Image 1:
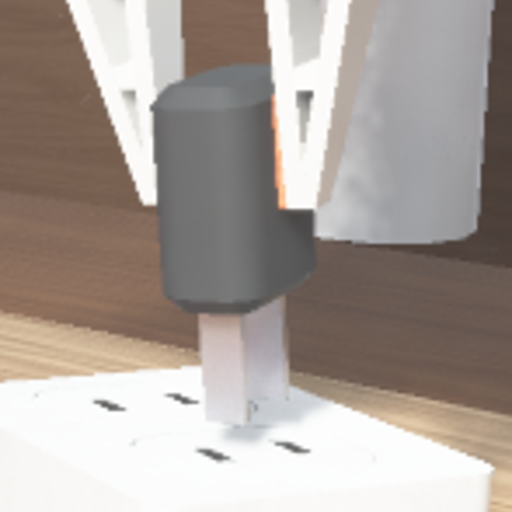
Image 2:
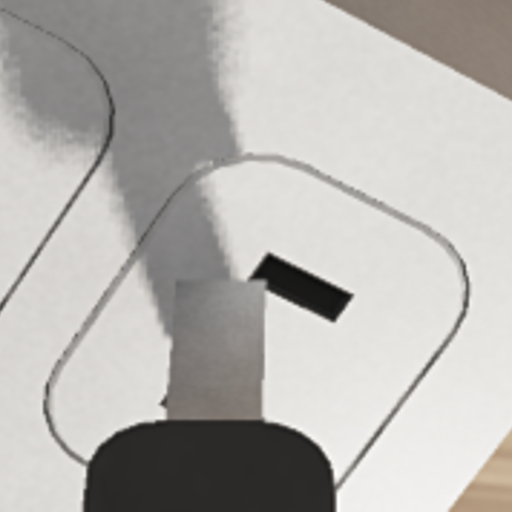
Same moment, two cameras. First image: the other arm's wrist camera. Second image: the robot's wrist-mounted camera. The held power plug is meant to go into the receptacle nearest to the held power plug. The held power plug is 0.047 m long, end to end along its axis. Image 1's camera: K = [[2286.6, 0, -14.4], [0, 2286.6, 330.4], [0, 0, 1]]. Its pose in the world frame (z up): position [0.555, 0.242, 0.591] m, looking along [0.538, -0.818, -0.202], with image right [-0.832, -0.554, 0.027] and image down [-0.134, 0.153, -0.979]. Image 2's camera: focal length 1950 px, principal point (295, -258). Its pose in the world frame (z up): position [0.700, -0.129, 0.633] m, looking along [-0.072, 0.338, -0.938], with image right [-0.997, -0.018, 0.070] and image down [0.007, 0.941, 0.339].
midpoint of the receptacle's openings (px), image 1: (253, 450)
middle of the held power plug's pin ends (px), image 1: (248, 411)
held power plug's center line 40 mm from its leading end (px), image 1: (232, 129)
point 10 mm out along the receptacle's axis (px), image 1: (256, 380)
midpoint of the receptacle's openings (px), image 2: (256, 350)
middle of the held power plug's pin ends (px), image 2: (222, 354)
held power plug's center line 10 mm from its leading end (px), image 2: (217, 459)
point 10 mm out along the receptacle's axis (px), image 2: (263, 440)
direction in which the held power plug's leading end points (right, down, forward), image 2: [0.00, -0.43, 0.90]
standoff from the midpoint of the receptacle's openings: 4.7 mm
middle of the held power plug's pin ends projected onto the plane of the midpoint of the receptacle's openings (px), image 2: (220, 314)
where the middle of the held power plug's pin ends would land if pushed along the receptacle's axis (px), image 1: (246, 443)

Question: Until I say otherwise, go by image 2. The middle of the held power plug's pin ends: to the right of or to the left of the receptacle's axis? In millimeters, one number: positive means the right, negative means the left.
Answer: -2.5

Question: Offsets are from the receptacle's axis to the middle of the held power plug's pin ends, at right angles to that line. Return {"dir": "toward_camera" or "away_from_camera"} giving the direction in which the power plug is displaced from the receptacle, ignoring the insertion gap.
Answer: {"dir": "toward_camera"}

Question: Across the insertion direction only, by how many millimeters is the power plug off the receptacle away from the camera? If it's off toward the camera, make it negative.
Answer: -3.5 mm

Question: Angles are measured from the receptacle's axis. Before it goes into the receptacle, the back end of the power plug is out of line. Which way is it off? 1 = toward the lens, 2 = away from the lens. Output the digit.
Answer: 2

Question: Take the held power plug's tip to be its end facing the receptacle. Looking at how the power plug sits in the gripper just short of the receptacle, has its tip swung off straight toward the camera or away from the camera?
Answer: Its tip has swung 5° toward the camera.

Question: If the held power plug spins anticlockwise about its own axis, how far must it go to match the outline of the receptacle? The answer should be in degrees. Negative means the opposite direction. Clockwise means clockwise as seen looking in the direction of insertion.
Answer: -32

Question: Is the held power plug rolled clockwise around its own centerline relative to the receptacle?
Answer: no

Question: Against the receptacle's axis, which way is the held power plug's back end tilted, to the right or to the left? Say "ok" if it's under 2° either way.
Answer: left

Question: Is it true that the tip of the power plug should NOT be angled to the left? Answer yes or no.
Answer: no

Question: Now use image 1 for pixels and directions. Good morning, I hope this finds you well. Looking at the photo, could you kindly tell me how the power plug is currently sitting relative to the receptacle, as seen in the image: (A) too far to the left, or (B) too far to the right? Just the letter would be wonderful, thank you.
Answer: A

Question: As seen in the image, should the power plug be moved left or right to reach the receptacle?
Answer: Right

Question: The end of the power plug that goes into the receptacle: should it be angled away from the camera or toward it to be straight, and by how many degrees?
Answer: Toward the camera, 3°

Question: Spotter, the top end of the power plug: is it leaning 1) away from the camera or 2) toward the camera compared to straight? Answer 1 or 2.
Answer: 2
